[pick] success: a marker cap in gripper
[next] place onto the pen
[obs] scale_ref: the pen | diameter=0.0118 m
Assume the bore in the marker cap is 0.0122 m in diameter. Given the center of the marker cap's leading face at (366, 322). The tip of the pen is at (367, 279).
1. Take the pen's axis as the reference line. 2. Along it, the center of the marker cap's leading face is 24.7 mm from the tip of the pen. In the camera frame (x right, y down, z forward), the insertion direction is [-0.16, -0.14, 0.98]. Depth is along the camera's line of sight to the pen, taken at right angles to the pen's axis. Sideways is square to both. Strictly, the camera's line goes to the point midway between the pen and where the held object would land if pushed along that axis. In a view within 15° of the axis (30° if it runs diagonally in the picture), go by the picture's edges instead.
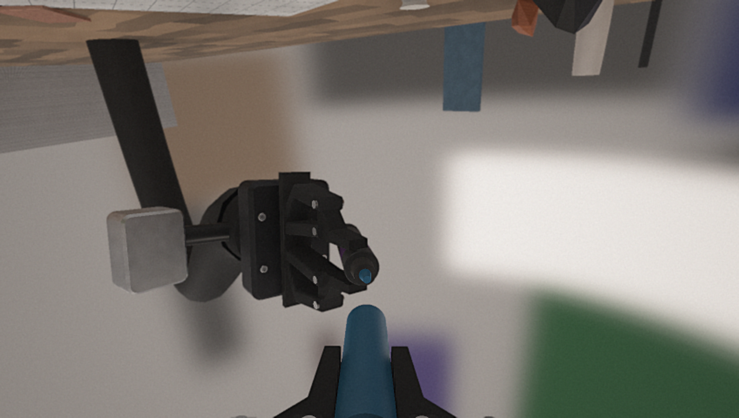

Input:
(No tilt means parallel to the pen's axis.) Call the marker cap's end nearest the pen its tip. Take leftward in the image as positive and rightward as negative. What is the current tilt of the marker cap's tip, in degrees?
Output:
-9°
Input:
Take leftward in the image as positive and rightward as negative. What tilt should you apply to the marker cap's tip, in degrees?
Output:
9°
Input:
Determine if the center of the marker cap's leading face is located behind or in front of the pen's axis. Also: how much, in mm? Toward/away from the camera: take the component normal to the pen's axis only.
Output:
Behind, 6.3 mm
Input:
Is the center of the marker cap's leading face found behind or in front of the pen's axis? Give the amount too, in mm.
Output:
Behind, 6.3 mm
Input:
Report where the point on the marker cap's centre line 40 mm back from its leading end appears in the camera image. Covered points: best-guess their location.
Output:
(365, 392)
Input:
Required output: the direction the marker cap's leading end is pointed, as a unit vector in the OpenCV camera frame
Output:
[-0.01, -0.15, 0.99]
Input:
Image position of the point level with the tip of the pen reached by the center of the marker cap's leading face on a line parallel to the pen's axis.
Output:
(358, 297)
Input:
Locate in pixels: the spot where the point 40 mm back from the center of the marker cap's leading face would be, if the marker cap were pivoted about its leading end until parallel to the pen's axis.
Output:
(388, 389)
